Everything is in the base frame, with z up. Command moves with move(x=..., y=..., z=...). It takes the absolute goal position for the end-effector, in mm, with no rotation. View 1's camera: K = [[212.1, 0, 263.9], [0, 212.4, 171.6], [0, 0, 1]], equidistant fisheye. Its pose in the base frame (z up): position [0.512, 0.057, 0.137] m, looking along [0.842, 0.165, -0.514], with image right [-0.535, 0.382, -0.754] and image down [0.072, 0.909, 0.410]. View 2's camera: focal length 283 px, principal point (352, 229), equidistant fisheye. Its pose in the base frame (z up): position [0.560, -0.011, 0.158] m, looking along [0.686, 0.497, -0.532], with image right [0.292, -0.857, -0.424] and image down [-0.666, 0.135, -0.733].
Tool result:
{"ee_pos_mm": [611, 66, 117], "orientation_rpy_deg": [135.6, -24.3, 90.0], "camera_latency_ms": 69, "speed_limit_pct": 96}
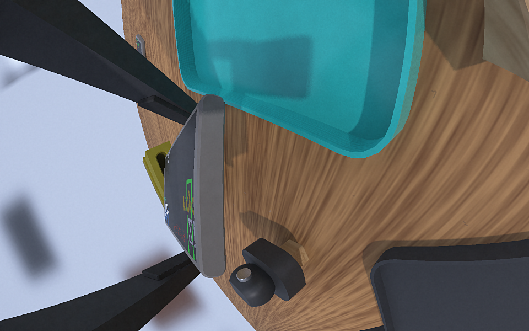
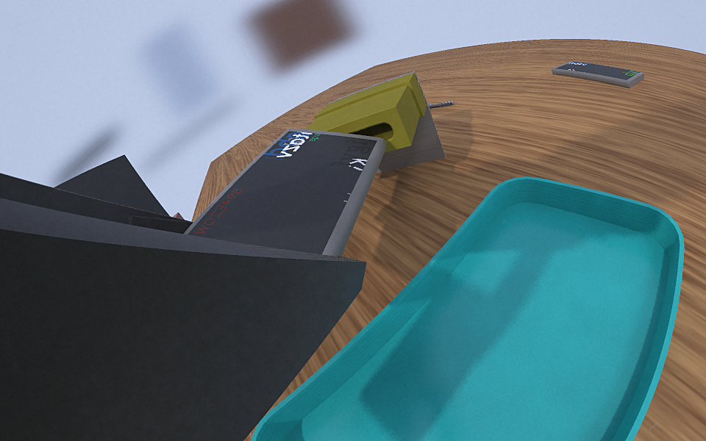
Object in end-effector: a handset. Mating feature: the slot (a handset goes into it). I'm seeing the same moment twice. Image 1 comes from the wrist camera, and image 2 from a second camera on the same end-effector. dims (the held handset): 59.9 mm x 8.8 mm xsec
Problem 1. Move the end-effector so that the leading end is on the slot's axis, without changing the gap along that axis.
move(x=611, y=64, z=110)
